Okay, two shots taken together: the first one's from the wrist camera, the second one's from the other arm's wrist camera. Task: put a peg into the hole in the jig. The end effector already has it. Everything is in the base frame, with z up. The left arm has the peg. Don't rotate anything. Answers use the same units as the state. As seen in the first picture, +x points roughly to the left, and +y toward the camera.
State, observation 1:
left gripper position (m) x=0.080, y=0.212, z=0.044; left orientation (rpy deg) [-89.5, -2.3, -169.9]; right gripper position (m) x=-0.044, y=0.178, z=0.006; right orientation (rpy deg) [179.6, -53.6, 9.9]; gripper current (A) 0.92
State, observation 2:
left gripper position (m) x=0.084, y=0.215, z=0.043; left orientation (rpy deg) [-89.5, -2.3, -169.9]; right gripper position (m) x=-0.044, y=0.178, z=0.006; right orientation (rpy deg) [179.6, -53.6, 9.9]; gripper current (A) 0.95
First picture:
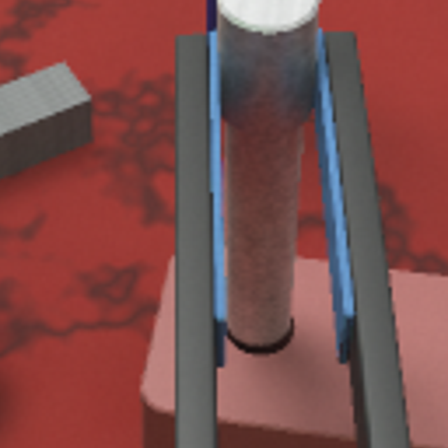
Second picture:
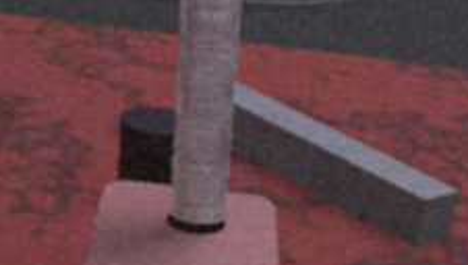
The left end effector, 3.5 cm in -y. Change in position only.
x=0.000, y=-0.035, z=0.000

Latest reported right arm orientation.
[179.6, -53.6, 9.9]
